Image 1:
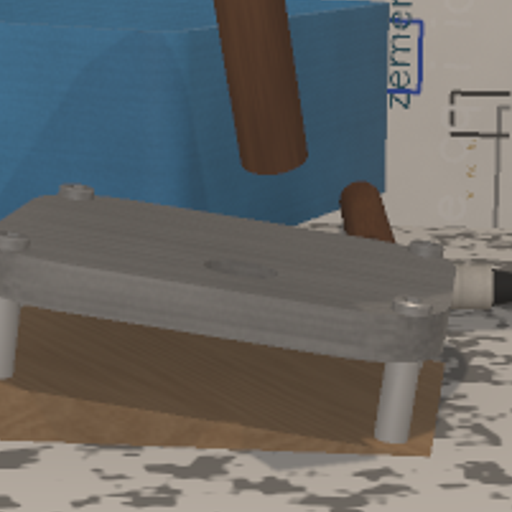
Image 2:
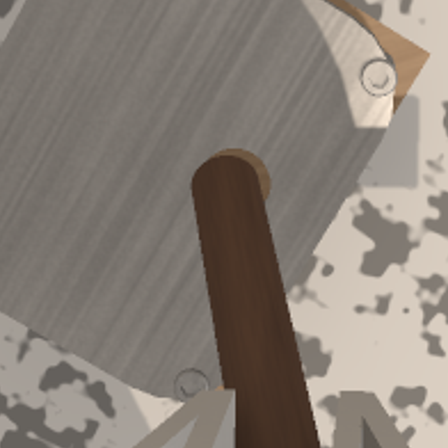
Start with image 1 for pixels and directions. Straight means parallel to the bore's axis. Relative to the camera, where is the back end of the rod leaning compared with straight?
Toward the camera

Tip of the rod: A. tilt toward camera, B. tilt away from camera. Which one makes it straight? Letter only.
A

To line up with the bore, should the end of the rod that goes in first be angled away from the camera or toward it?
toward

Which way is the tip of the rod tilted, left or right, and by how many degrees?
Right, 15.0 degrees

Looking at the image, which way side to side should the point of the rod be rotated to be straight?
Left

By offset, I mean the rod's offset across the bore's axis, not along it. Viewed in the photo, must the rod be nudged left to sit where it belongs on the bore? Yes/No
Yes

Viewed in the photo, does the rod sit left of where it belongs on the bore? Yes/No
No

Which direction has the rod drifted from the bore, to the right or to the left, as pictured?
It has drifted to the right.

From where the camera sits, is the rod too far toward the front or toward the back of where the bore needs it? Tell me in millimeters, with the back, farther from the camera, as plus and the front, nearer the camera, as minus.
+1 mm

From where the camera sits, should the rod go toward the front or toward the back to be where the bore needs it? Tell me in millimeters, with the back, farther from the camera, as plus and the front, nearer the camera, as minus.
-1 mm
